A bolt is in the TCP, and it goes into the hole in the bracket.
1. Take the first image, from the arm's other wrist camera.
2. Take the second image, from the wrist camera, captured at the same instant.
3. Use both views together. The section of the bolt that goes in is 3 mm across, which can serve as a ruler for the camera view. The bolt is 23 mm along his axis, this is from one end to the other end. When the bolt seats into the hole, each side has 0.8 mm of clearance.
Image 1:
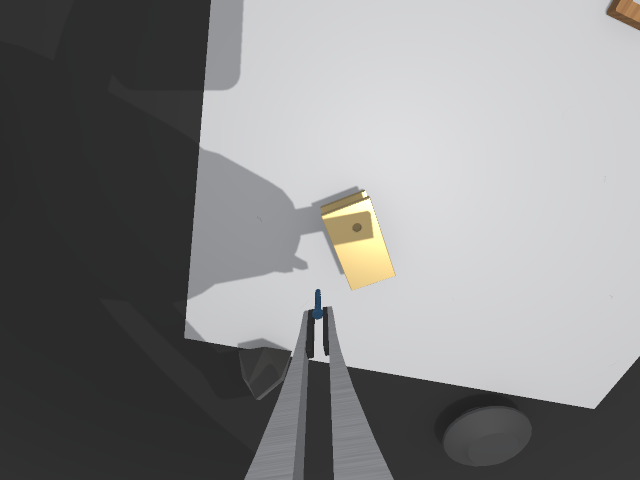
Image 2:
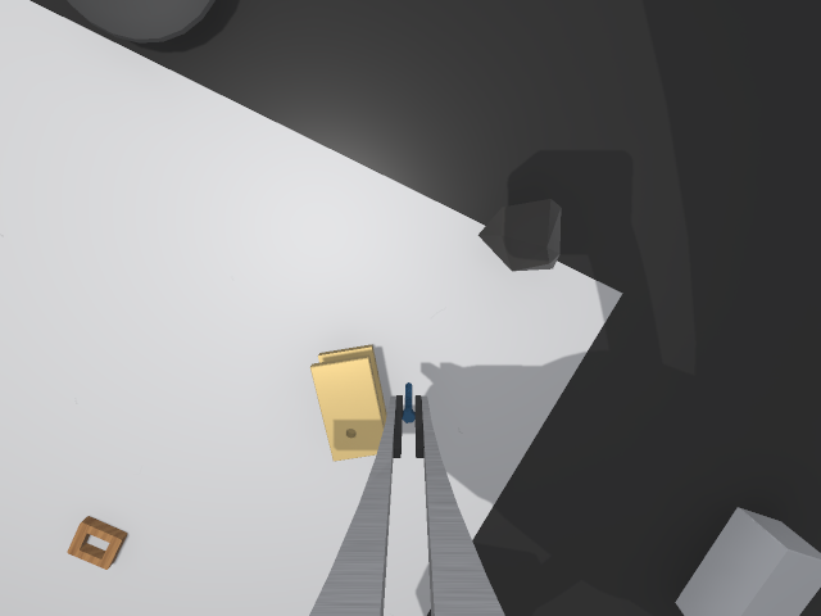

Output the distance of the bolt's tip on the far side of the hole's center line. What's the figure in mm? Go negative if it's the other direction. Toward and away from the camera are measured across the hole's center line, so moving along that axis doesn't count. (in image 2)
-32.0

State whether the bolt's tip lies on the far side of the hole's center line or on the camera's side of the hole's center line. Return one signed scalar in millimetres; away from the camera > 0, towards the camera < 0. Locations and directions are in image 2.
-32.0

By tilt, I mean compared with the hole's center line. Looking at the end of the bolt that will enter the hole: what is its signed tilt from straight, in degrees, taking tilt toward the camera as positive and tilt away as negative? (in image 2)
5°

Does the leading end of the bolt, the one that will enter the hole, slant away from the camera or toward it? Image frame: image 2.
toward
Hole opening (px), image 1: (357, 228)
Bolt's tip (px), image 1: (318, 291)
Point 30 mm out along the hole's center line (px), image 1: (366, 252)
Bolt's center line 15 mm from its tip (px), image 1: (317, 305)
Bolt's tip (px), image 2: (408, 385)
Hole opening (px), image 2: (350, 434)
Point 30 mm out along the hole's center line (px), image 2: (338, 478)
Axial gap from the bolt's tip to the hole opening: 8.4 mm
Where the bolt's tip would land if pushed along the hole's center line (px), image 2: (408, 377)
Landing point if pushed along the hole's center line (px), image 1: (317, 283)

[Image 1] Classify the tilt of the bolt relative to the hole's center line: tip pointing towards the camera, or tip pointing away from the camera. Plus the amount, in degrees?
5 degrees away

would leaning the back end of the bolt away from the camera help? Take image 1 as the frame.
yes
